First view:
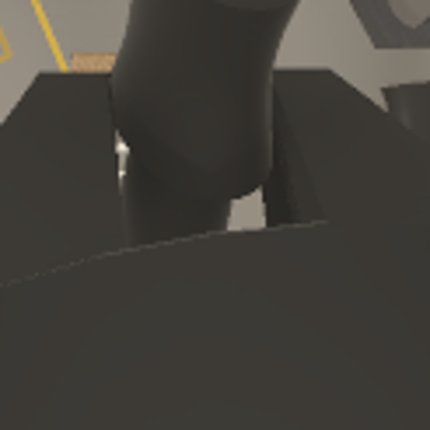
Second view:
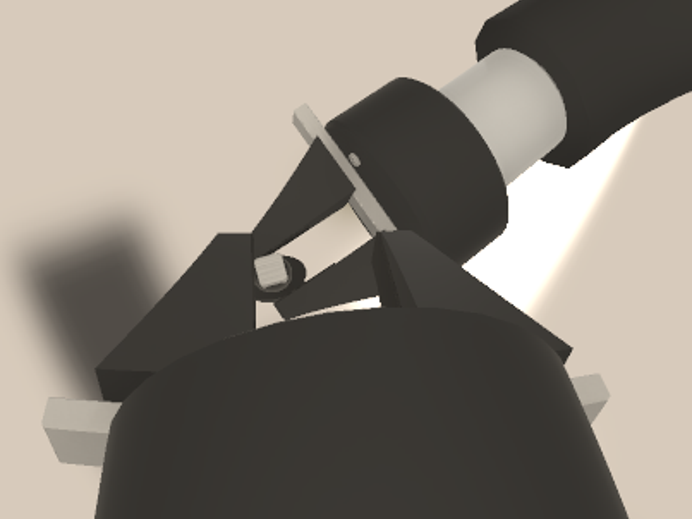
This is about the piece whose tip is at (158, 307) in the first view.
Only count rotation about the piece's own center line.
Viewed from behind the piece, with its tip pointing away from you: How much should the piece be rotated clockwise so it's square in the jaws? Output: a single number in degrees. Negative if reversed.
18.5

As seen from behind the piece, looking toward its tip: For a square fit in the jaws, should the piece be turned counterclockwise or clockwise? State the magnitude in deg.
Clockwise, 18.5°

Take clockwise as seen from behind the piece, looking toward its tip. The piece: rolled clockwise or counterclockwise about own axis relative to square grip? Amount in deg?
Counterclockwise, 18.5°
